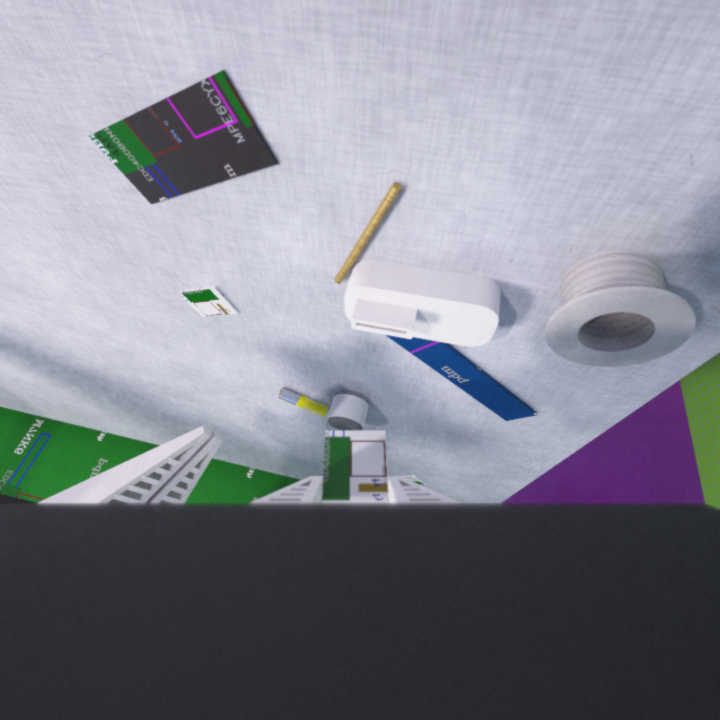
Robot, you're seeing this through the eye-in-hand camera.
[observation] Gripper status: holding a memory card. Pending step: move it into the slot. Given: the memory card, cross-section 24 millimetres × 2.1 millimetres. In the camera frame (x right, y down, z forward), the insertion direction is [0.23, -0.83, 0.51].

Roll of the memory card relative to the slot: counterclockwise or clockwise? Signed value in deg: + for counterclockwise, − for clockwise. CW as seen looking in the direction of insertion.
-0.8
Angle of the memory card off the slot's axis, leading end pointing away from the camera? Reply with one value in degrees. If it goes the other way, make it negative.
+5.8
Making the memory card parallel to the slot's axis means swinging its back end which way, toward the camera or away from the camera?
Away
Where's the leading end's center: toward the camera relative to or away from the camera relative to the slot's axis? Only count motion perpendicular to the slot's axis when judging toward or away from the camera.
Toward
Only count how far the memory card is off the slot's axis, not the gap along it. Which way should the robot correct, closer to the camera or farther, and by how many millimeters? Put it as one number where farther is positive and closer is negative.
+2.9 mm
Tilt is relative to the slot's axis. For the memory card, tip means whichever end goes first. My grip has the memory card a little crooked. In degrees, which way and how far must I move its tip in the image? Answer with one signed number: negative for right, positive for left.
-12.8°
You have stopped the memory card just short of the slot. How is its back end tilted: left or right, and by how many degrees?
Right, 12.8°
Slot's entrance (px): [381, 329]
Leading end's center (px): [355, 431]
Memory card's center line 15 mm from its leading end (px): [355, 467]
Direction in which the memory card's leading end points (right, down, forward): [0.00, -0.81, 0.59]
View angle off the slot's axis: 54.6°
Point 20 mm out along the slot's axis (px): [372, 364]
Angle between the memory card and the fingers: 54.1°
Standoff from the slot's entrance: 53.8 mm
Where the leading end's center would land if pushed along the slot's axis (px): [381, 325]
